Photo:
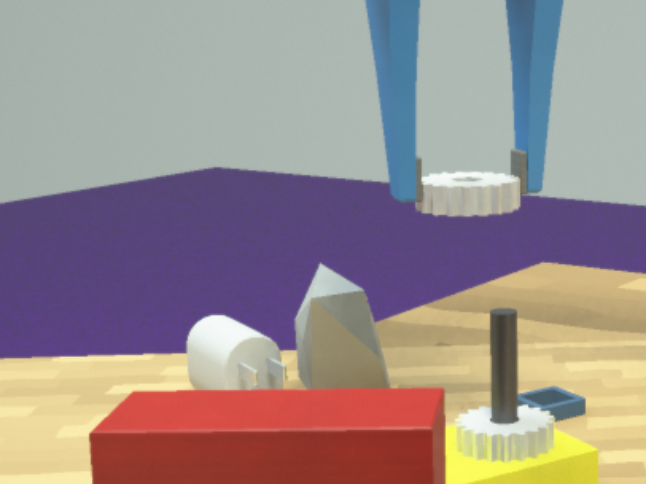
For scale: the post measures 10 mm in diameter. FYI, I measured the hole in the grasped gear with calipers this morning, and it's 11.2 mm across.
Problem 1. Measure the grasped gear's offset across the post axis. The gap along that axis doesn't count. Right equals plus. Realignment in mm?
12.4 mm
